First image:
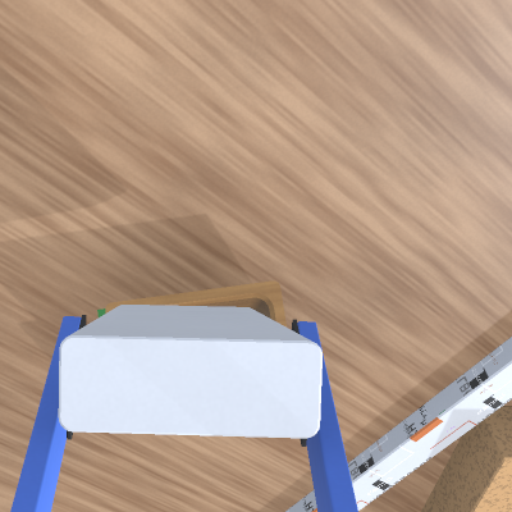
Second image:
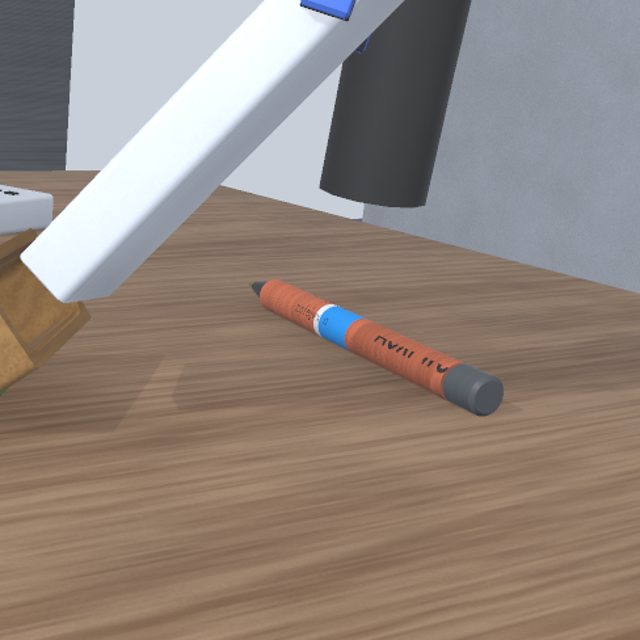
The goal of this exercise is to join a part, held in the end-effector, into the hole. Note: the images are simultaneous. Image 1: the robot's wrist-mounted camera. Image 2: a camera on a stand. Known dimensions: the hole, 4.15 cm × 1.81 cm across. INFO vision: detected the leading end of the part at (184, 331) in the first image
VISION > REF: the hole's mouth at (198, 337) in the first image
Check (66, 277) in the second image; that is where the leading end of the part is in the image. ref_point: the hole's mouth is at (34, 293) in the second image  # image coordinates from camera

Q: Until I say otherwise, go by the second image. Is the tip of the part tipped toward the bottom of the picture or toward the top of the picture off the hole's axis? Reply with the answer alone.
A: Down

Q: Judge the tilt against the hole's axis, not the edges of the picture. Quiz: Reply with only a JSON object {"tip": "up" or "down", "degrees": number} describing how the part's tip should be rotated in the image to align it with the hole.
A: {"tip": "up", "degrees": 12}

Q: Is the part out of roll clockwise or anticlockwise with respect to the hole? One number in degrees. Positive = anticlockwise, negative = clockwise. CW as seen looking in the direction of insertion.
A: -9

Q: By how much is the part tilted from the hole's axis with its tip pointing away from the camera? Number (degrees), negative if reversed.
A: -4

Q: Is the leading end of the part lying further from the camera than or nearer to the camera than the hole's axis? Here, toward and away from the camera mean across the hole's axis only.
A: Further

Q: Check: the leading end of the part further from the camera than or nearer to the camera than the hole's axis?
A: Further

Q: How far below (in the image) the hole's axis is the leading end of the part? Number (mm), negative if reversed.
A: 1.0

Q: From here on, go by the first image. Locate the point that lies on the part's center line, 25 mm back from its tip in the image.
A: (185, 338)

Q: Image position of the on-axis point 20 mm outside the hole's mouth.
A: (203, 326)

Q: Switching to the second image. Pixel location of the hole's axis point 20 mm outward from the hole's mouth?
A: (107, 244)

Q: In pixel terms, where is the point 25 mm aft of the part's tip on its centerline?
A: (144, 197)

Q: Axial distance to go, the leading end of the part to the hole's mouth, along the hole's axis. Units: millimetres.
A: 6.7 mm

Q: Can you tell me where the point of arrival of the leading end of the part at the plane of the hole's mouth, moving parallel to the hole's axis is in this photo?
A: (42, 293)

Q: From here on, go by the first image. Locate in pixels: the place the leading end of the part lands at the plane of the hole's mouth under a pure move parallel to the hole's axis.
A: (183, 335)
